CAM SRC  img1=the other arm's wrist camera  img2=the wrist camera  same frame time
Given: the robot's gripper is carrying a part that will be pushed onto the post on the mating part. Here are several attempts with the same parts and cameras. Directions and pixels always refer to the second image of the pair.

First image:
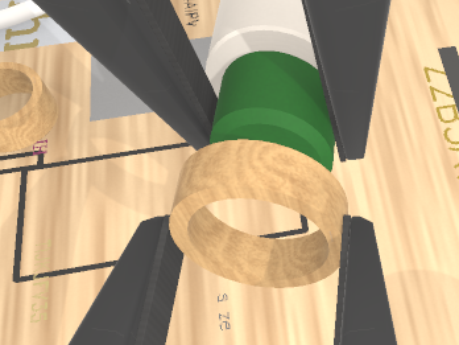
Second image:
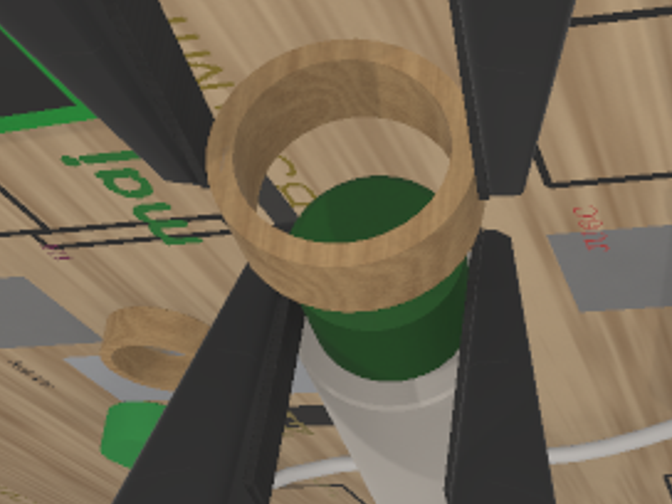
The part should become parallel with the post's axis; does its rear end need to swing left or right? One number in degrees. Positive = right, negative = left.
0
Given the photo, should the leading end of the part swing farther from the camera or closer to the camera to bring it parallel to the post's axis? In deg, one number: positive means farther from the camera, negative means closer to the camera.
0
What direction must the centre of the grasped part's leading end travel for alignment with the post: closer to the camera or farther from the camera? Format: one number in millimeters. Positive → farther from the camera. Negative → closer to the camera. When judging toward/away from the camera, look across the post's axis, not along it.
0.0
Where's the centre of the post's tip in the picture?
(372, 243)

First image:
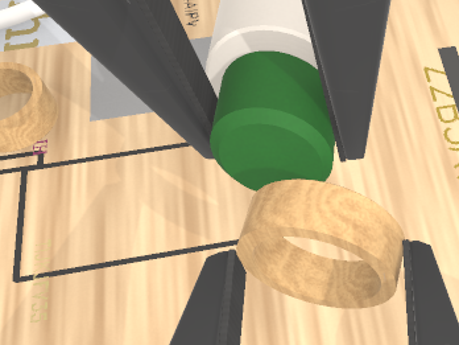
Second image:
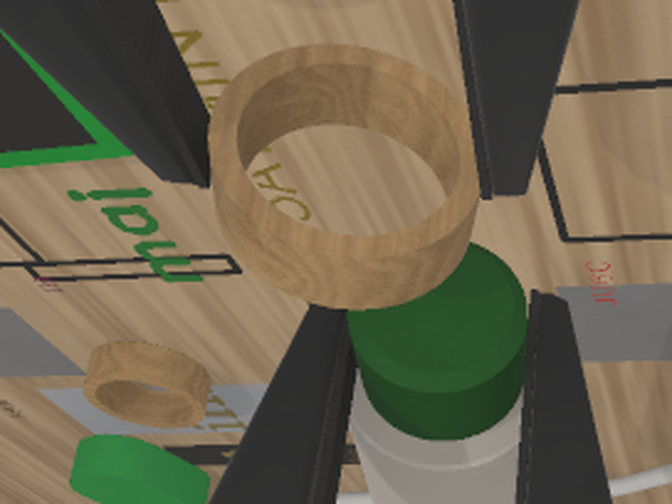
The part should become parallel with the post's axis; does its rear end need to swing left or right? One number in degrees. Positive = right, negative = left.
-10
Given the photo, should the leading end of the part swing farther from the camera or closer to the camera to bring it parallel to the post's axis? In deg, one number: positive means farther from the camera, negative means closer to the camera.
+2
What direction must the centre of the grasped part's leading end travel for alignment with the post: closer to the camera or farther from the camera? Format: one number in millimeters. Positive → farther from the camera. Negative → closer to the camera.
-9.4
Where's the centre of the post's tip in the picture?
(437, 305)
